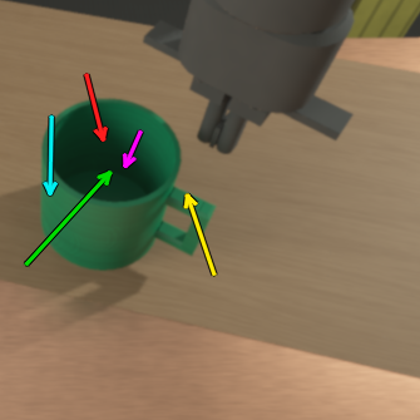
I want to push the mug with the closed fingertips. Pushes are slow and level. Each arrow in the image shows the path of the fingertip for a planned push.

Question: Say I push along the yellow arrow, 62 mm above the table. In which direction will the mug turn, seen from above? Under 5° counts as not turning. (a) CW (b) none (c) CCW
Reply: c
